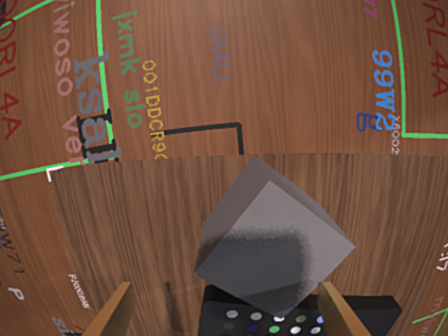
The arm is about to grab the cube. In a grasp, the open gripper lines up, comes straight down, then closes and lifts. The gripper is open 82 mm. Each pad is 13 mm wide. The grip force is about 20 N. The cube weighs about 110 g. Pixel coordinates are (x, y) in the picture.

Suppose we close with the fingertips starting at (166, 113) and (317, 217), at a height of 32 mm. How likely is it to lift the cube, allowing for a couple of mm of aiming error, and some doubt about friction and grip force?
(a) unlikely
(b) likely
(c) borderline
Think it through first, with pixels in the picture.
Way in: a finger hits the cube at (322, 245).
Answer: a
